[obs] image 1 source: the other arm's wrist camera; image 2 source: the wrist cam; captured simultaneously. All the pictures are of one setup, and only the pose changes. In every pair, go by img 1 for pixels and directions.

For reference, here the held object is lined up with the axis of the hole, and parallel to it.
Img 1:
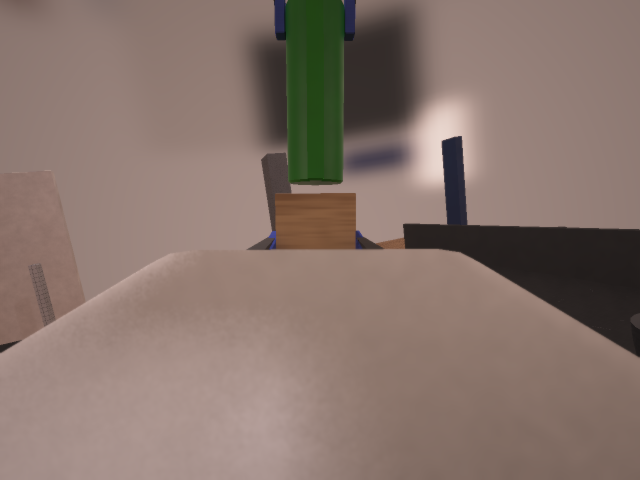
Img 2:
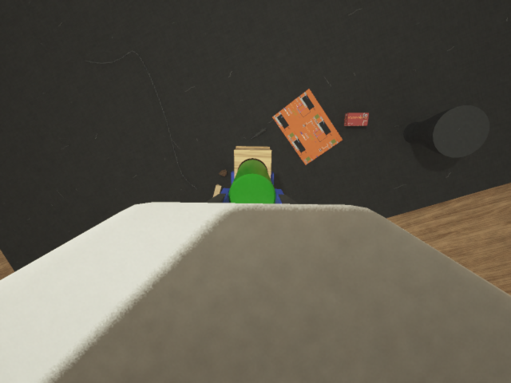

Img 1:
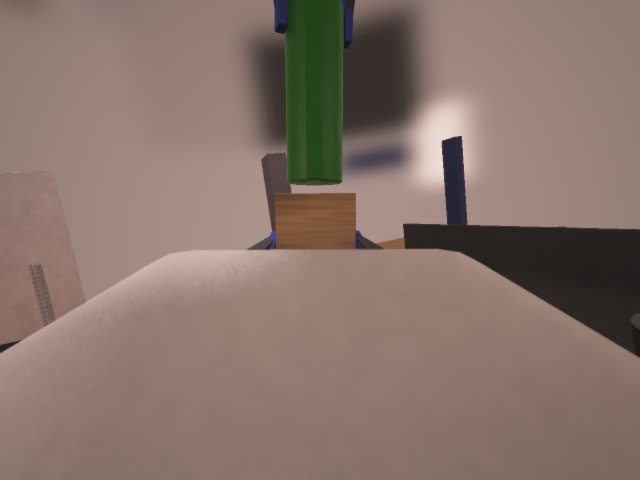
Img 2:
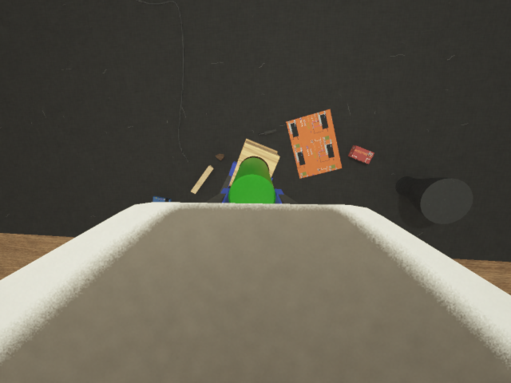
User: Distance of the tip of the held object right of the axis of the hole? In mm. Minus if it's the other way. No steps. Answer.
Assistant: -0.5
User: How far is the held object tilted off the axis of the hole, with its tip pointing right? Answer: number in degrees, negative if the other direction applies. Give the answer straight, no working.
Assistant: 0
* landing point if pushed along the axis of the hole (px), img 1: [314, 195]
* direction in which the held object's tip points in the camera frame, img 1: [0.00, 0.99, 0.12]

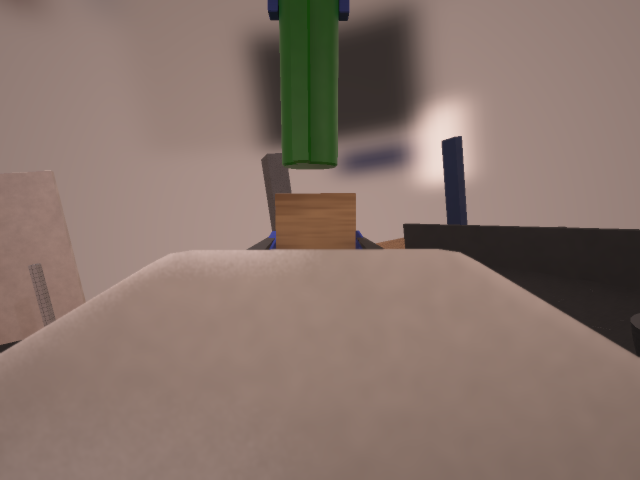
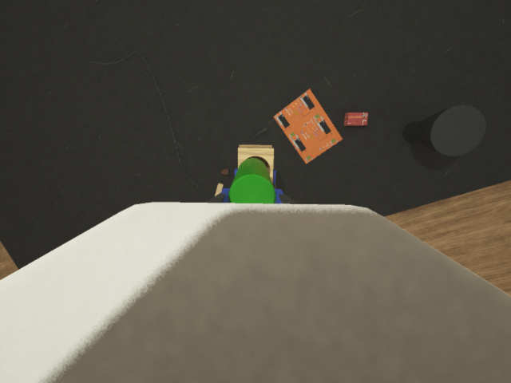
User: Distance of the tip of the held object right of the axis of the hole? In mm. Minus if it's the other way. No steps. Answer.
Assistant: -3.2
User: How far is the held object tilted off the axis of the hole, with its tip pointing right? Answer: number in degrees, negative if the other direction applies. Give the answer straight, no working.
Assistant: 0
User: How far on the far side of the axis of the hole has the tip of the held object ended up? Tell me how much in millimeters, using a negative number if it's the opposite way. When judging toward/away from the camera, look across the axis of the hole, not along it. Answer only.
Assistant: 0.2
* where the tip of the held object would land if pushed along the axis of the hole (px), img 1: [310, 195]
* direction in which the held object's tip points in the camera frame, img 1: [0.00, 0.99, 0.14]

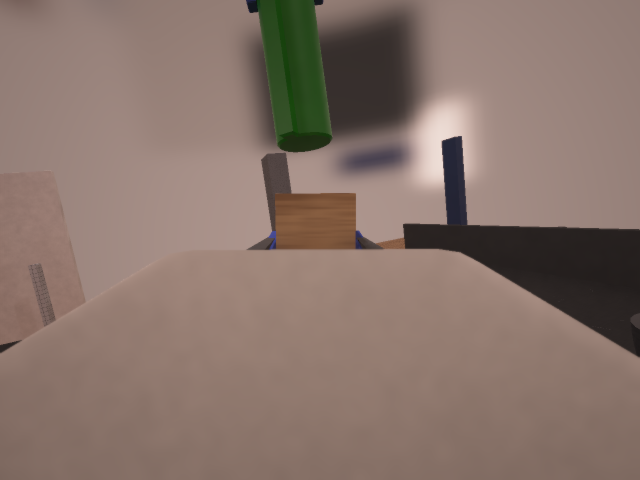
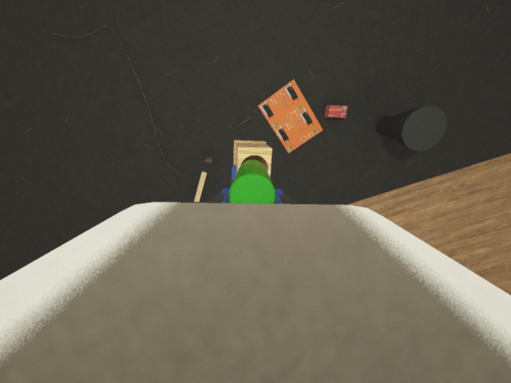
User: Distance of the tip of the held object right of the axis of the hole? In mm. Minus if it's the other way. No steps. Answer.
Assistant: -5.9
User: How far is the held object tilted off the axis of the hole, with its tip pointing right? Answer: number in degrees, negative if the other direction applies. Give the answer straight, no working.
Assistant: 8
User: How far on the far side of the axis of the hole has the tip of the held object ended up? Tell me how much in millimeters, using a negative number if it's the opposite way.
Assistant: 0.9
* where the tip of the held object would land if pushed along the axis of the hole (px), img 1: [305, 195]
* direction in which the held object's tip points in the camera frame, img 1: [0.14, 0.99, 0.04]

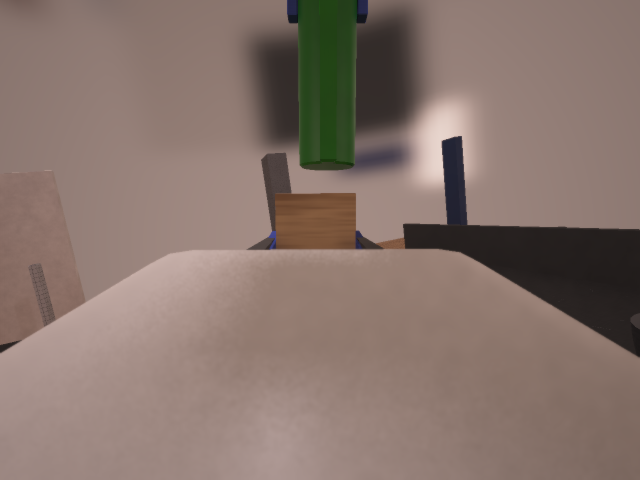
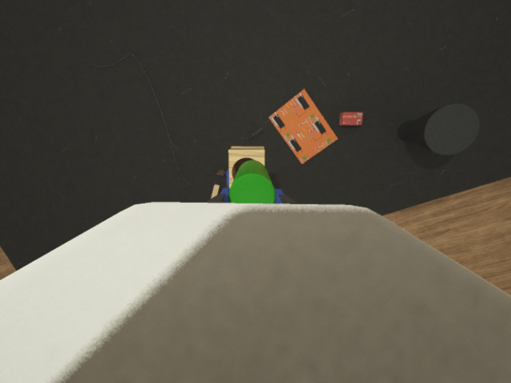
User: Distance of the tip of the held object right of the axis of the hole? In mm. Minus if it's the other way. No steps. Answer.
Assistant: 6.6
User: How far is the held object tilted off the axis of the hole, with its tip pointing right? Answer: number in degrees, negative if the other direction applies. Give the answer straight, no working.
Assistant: 0
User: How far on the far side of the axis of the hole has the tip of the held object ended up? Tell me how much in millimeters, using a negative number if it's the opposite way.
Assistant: 0.1
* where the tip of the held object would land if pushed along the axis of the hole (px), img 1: [327, 195]
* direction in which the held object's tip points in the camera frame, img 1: [0.00, 0.99, 0.12]

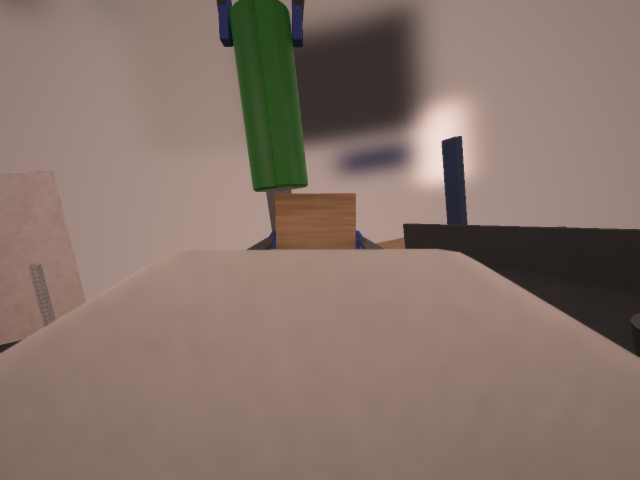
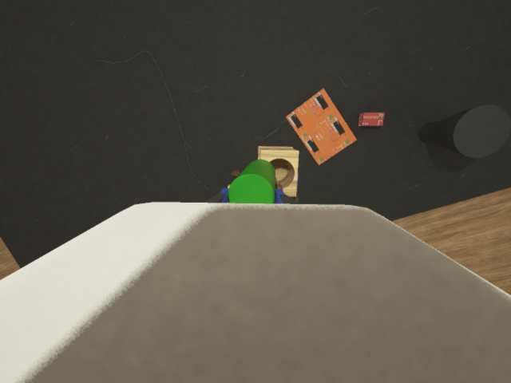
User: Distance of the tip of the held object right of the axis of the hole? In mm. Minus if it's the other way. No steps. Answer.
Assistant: -20.1
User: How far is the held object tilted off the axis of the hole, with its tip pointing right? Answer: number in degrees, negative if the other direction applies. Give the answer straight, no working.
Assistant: 6
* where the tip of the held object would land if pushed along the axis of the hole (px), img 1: [281, 195]
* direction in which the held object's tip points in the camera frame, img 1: [0.11, 0.99, 0.13]
